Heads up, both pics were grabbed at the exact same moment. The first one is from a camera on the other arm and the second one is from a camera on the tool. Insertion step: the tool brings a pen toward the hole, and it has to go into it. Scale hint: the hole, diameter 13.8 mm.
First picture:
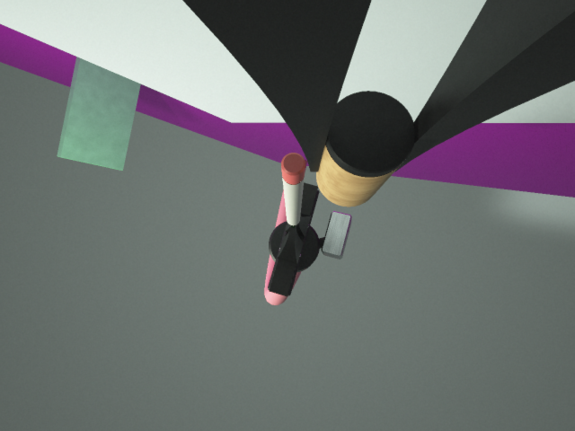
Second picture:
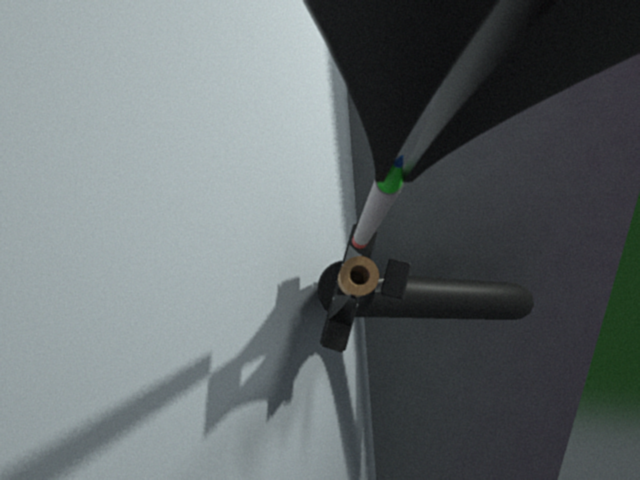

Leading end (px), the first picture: (293, 163)
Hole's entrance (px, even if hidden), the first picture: (347, 176)
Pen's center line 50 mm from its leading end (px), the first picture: (293, 194)
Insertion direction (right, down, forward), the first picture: [-0.02, -0.21, -0.98]
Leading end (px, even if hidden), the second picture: (359, 241)
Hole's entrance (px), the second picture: (359, 275)
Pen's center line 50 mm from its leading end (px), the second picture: (367, 225)
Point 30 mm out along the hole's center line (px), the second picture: (363, 271)
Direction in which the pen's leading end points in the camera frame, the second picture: [0.02, 0.19, 0.98]
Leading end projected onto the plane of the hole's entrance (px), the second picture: (359, 241)
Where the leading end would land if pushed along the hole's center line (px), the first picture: (293, 163)

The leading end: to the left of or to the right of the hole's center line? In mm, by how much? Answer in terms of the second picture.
Right, 0.8 mm

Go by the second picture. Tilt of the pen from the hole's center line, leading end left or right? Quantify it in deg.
0.0 degrees

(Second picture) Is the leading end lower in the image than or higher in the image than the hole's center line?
Higher

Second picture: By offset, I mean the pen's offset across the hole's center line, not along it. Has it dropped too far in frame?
No
